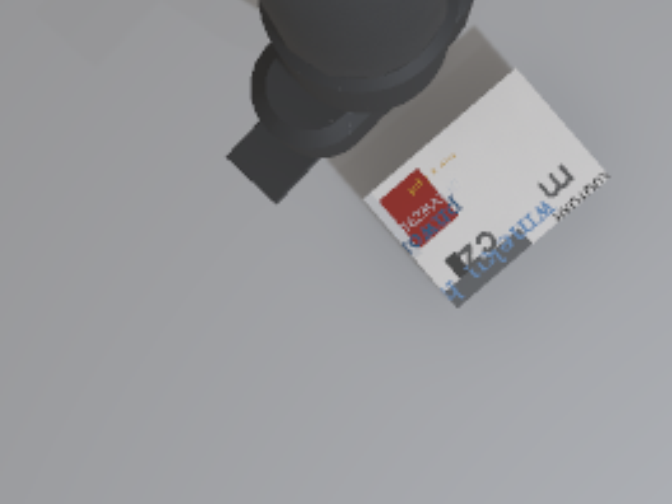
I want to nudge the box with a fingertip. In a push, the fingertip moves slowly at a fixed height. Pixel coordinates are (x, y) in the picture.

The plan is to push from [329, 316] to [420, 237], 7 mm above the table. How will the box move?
It slides along with almost no turn.
